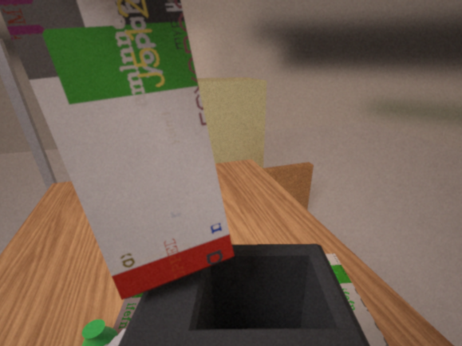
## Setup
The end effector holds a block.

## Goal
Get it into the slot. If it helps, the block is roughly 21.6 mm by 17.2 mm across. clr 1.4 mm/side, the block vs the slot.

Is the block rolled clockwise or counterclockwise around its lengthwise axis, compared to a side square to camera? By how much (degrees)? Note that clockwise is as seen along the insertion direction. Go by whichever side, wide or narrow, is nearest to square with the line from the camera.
0 degrees

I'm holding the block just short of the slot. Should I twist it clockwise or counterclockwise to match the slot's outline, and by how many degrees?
Clockwise, 23 degrees.

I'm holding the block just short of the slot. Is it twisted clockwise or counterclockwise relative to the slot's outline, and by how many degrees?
Counterclockwise, 23 degrees.

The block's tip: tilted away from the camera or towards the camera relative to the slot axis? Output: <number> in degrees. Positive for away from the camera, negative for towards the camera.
-4

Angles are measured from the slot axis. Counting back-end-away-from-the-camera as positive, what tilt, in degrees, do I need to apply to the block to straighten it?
-4 degrees

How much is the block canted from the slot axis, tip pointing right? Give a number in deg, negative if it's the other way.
9

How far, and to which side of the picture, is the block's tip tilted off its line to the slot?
9° to the right

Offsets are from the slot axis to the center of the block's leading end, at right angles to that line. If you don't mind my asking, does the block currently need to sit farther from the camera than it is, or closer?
closer

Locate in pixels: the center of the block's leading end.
(176, 258)

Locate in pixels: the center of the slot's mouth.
(262, 282)

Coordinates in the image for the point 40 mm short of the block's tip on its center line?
(115, 58)

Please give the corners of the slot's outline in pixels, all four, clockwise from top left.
(209, 252), (309, 252), (338, 324), (195, 325)

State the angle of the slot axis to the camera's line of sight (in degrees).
47 degrees

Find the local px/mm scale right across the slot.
4.8

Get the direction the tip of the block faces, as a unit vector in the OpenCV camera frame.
[0.16, 0.93, 0.34]

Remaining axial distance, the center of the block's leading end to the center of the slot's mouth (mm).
2.2 mm

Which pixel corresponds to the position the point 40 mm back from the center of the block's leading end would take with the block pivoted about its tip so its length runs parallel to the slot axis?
(149, 52)

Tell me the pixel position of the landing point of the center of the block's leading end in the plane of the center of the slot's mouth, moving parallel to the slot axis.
(177, 266)

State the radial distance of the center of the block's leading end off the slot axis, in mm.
19.5 mm
